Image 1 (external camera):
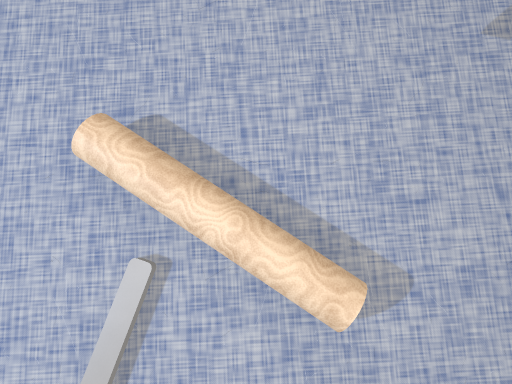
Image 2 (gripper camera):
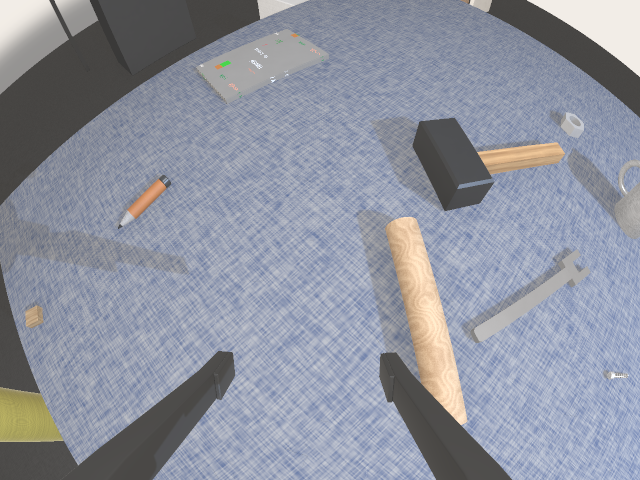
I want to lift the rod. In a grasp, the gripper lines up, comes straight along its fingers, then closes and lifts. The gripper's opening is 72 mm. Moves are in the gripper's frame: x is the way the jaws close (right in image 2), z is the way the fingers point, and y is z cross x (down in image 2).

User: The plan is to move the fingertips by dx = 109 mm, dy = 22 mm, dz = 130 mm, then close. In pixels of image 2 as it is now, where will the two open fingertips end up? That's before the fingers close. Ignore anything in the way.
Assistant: (396, 322) and (469, 317)

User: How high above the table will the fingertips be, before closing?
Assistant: 17 mm

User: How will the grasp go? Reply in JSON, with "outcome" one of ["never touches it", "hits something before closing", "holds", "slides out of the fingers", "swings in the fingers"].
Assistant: {"outcome": "holds"}
